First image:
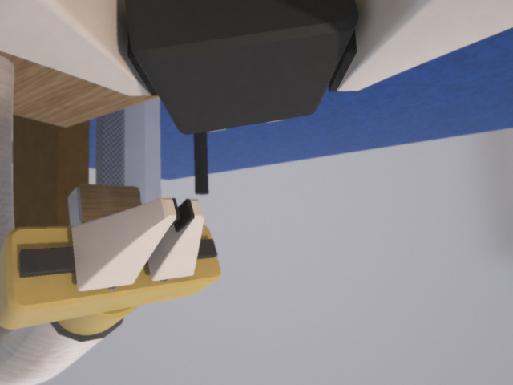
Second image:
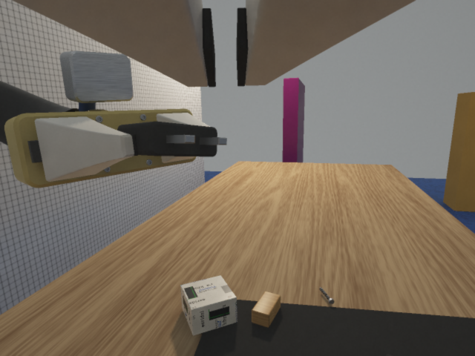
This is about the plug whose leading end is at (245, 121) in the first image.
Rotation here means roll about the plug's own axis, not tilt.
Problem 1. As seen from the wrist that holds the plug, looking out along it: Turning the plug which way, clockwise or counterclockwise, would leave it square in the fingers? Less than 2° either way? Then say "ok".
Clockwise
